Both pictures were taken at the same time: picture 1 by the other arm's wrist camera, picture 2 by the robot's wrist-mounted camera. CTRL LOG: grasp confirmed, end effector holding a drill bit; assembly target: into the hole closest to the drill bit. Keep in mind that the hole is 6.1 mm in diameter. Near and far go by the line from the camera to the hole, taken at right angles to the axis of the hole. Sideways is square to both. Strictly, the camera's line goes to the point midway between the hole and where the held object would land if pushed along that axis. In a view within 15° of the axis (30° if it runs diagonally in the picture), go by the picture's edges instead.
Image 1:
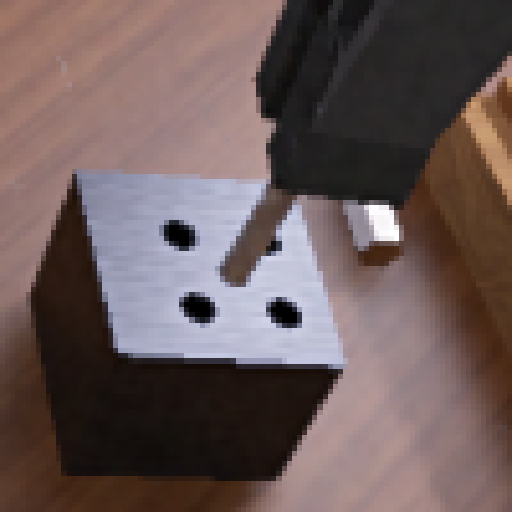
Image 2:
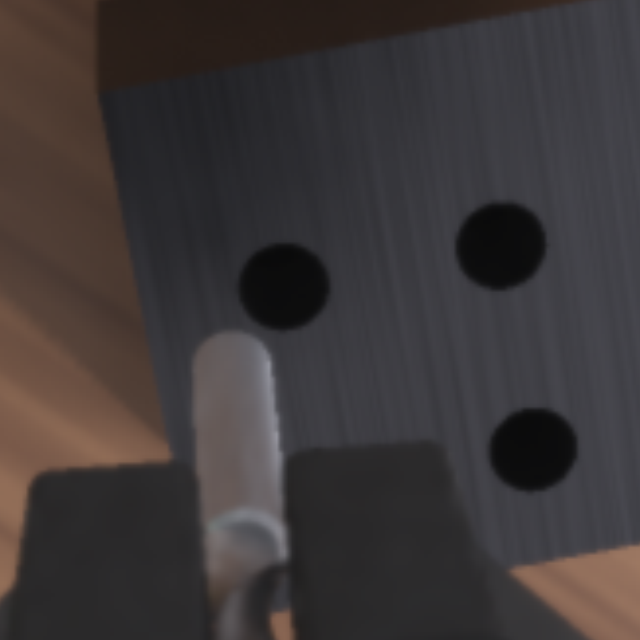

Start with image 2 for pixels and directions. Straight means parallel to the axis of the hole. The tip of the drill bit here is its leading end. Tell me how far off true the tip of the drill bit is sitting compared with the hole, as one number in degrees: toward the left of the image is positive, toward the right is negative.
-1.9°
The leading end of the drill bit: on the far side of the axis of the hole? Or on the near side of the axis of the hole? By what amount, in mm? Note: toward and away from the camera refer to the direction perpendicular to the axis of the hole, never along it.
0 mm
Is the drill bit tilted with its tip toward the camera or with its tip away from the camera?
It's tilted 3.0° with its tip toward the camera.
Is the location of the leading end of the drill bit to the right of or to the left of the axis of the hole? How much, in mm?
left, 4 mm
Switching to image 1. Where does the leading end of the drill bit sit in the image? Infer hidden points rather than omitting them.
(232, 276)
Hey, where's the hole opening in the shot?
(198, 308)
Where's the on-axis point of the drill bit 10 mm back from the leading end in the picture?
(256, 235)
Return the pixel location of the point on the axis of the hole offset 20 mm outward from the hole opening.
(238, 224)
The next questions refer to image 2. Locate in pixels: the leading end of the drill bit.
(231, 364)
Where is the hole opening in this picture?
(283, 287)
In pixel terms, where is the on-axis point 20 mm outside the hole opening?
(306, 382)
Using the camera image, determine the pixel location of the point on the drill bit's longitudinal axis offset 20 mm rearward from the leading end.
(241, 496)
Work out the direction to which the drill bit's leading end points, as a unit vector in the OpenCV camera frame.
[-0.03, -0.37, 0.93]
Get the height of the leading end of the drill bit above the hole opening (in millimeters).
13 mm
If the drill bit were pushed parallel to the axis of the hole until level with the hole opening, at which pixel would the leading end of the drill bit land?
(222, 303)
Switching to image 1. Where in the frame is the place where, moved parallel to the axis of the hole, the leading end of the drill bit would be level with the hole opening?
(205, 330)
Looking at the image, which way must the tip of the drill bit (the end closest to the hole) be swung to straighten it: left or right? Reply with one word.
right
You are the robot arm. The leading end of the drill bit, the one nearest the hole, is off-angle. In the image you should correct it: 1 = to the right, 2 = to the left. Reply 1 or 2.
1
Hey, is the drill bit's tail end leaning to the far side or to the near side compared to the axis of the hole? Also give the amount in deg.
0.0°
